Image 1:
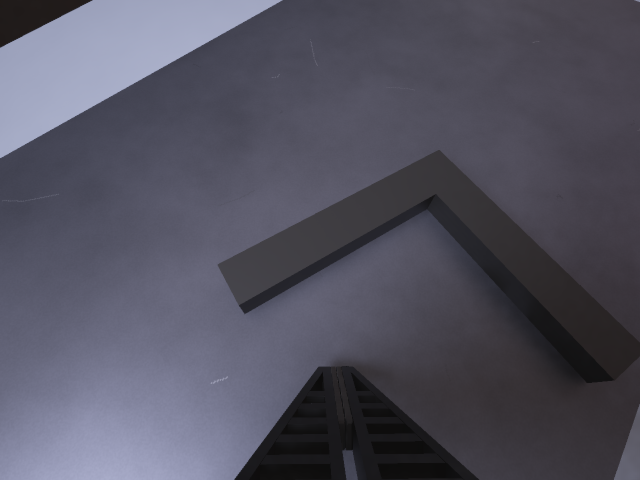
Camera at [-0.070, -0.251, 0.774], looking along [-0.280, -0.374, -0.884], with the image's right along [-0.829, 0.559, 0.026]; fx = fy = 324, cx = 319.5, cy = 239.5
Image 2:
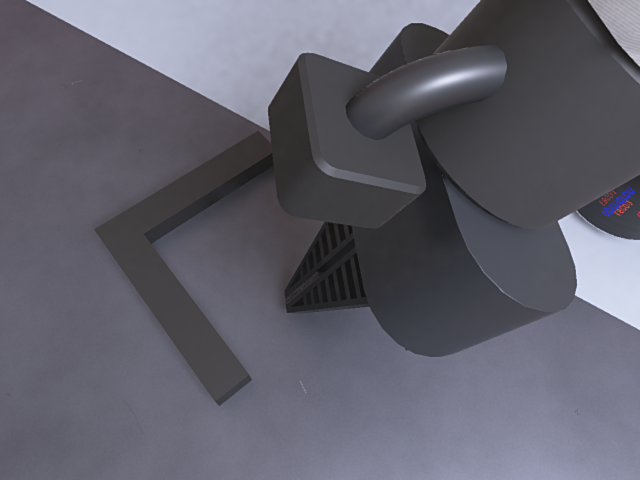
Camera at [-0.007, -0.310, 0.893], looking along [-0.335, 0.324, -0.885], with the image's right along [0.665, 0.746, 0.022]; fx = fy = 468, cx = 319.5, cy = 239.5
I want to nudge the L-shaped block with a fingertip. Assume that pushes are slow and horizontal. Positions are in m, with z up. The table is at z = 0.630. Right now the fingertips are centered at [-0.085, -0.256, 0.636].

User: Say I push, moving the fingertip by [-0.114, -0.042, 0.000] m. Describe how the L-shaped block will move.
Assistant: It slides along with almost no turn.

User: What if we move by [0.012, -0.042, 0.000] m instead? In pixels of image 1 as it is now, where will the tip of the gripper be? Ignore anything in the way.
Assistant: [255, 306]

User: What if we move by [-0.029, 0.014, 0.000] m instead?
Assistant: [412, 364]

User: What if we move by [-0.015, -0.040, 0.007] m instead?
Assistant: [312, 272]
